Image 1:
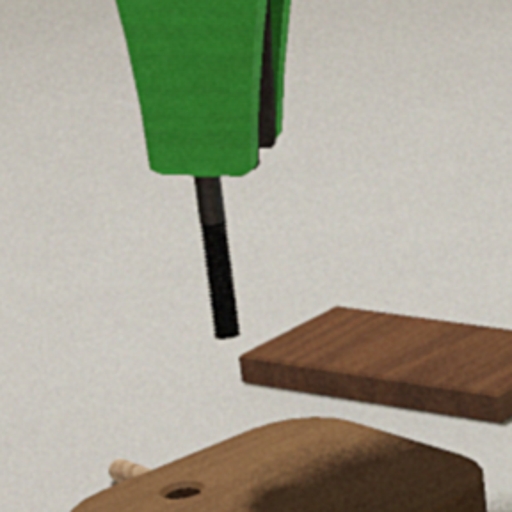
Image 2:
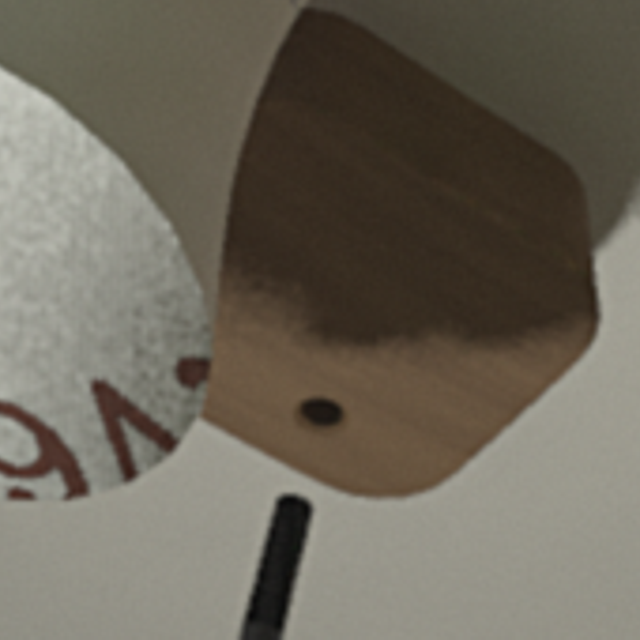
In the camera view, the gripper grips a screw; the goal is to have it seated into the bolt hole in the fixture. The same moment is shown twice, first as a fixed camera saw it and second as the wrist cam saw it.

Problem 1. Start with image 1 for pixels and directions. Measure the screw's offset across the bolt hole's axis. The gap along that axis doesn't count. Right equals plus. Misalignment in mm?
9.4 mm
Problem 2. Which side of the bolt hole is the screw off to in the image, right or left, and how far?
Right, 9.4 mm
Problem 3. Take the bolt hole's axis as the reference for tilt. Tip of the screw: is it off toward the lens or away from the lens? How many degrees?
Toward the lens, 4°
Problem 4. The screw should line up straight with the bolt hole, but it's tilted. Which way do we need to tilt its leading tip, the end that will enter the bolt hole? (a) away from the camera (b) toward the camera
a
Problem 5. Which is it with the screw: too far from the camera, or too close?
Too close to the camera, 3.7 mm.
